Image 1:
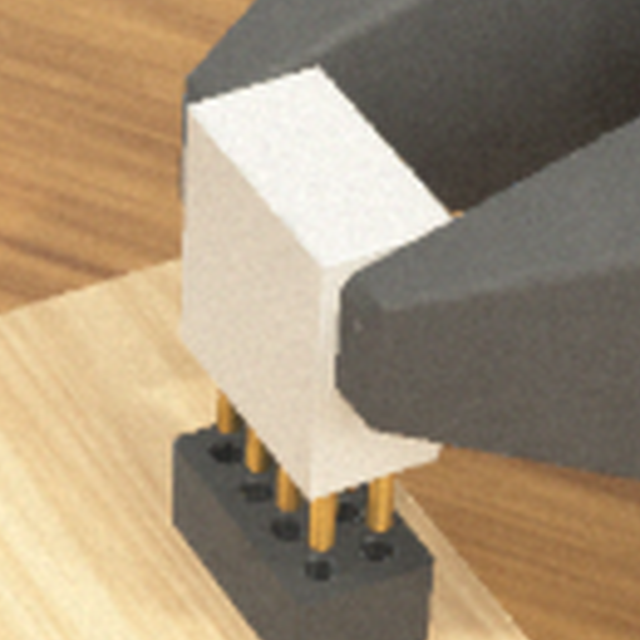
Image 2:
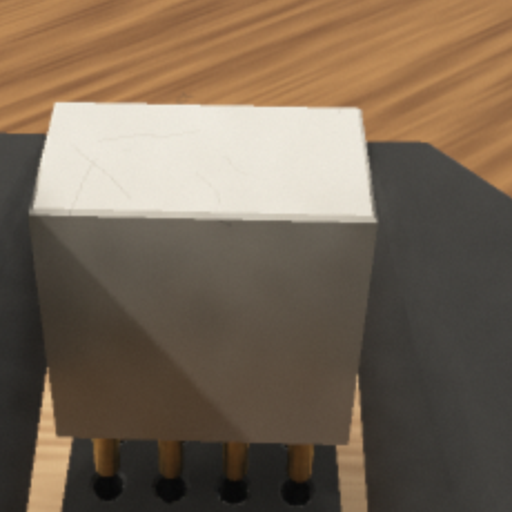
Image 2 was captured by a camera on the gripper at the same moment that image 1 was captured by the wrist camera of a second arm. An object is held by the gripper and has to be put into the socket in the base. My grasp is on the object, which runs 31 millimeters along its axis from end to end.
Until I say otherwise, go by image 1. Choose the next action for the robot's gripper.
It's lined up and straight, so push it straight in.
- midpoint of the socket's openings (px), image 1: (302, 499)
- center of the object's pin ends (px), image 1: (303, 473)
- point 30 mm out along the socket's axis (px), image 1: (318, 196)
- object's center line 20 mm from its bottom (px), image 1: (314, 274)
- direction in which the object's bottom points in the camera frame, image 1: [0.02, 0.69, 0.72]
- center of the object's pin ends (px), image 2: (204, 440)
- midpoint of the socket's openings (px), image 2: (203, 459)
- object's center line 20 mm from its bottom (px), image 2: (204, 268)
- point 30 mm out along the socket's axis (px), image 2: (204, 190)
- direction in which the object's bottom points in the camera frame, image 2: [0.00, 0.82, 0.57]
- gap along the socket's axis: 2.6 mm
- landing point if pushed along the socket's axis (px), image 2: (204, 459)
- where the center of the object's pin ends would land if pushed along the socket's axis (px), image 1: (301, 498)
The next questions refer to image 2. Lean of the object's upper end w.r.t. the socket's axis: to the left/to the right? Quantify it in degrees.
0°
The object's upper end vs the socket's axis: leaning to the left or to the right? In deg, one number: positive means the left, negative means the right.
0
